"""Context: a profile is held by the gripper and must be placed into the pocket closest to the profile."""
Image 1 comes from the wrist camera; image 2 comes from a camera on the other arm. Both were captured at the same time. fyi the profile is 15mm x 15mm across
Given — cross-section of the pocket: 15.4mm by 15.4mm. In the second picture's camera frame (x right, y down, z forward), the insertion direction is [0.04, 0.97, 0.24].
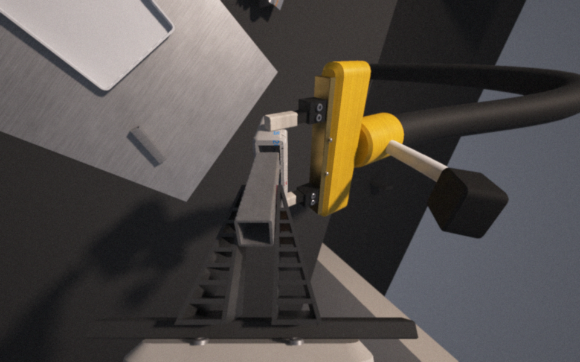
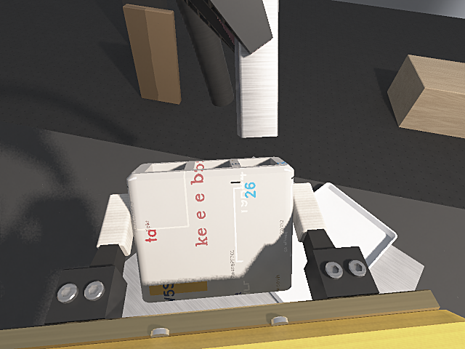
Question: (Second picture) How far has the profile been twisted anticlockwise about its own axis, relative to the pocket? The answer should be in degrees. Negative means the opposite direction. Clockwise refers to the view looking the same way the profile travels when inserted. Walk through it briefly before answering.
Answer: Across its tip, its midline runs from (238, 135) to (274, 134)
Matched to the pocket, that would run from (238, 135) to (274, 134)
So it's rolled about 0°
Answer: 0
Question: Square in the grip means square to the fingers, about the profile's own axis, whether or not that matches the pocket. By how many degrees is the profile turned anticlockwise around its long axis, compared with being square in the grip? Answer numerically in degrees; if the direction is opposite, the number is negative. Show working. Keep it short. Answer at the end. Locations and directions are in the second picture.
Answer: Across its tip, its midline runs from (238, 135) to (274, 134)
Square in the fingers, that would run from (238, 135) to (274, 134)
So it's rolled about 0°
Answer: 0
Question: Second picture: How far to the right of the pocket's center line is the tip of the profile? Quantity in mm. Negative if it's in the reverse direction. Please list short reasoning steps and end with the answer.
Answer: Tip at (256, 135), pocket at (257, 161)
Gap along the axis ≈ 11.5 mm
Pushed straight in, it lands at (257, 161)
Its miss has a component of 0.0 px to the left
Scale that way ≈ 2.33 px/mm
Offset = 0.0 / 2.33 = 0.0 mm
Answer: 0.0
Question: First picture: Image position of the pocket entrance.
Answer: (269, 155)
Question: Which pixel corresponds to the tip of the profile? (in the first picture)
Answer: (268, 162)
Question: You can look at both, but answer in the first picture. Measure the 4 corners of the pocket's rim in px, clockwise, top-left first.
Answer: (258, 145), (280, 145), (280, 164), (259, 164)
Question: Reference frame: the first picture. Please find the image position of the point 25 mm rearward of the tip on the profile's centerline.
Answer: (264, 182)
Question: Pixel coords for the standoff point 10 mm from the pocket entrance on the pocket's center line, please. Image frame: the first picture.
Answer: (268, 161)
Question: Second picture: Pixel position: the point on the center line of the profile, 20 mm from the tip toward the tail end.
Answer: (255, 85)
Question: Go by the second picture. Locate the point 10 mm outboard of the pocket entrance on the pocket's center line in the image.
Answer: (256, 138)
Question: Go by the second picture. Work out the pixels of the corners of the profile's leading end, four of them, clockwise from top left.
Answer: (237, 134), (270, 132), (278, 136), (241, 137)
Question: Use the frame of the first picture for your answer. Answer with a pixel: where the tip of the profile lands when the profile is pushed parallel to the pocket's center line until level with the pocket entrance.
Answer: (269, 155)
